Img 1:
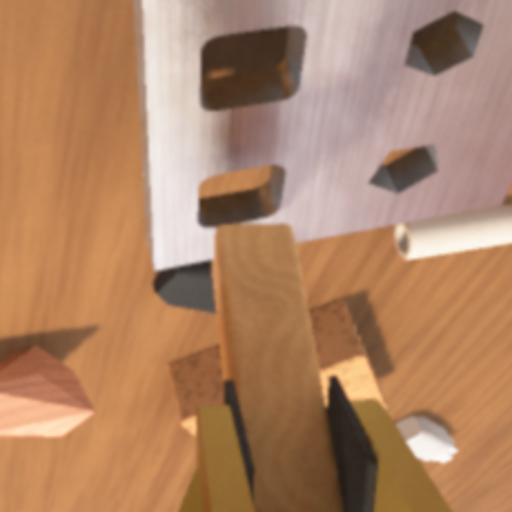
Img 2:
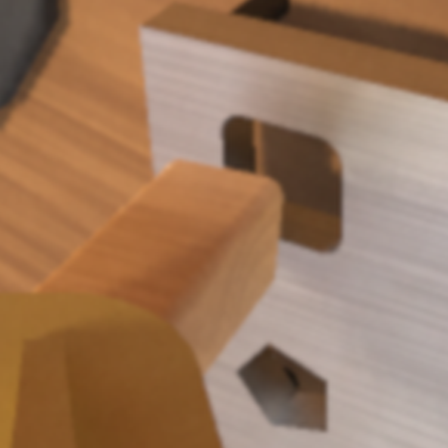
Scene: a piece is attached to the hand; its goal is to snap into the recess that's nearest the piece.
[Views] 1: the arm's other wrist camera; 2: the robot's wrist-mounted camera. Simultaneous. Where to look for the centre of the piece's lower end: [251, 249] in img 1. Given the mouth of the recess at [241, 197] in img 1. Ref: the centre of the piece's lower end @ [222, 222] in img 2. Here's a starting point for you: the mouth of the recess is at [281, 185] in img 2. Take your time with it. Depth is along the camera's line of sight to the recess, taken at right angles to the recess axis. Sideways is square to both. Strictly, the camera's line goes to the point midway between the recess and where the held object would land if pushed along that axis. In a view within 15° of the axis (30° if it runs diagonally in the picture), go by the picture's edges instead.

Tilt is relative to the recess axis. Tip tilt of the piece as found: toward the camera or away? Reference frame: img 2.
As found, the tip is tilted 15° away from the camera.
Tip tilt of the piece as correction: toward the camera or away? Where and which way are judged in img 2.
As correction, the tip should be tilted 15° toward the camera.
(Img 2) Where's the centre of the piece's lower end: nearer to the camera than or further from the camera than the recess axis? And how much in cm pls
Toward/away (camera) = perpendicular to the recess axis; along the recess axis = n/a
0.03 cm further
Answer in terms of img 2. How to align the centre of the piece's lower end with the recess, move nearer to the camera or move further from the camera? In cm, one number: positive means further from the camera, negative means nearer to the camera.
-0.03
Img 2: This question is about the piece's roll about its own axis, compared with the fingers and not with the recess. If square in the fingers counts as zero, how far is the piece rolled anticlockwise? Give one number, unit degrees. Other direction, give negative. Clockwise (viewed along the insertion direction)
0
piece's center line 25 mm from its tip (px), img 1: [267, 358]
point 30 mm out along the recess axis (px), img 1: [287, 335]
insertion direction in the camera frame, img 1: [-0.21, -0.86, 0.47]
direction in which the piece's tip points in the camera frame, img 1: [-0.03, -0.77, 0.64]
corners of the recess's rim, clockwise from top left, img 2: [219, 109], [342, 143], [342, 260], [226, 222]
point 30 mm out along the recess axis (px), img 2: [136, 328]
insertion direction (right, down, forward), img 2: [0.63, -0.45, 0.63]
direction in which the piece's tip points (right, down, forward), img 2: [0.48, -0.33, 0.81]
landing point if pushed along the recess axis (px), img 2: [270, 176]
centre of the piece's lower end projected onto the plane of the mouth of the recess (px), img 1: [236, 203]
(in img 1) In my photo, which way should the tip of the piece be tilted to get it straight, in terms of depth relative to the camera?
Toward the camera
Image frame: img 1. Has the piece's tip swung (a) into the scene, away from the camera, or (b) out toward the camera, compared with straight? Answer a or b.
a
